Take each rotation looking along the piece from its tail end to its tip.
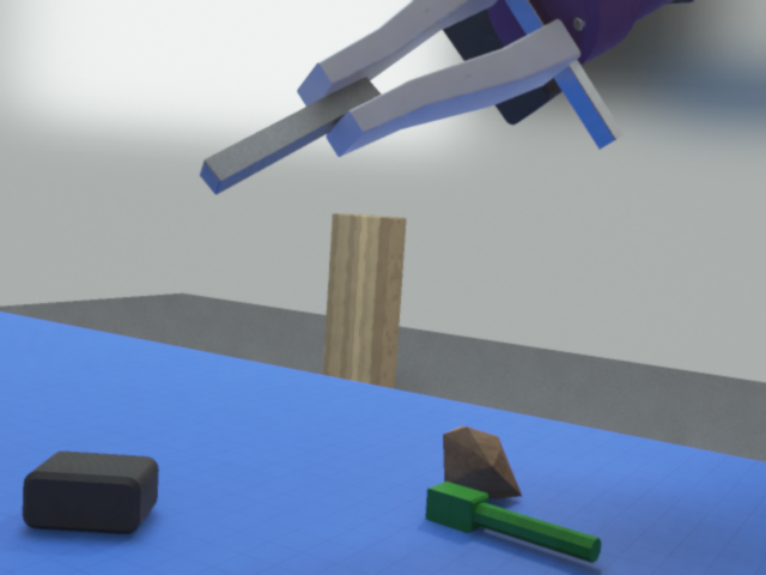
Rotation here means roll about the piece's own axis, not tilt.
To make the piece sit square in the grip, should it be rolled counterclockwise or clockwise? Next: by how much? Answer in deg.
Counterclockwise, 11°

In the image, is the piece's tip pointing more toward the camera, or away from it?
Toward
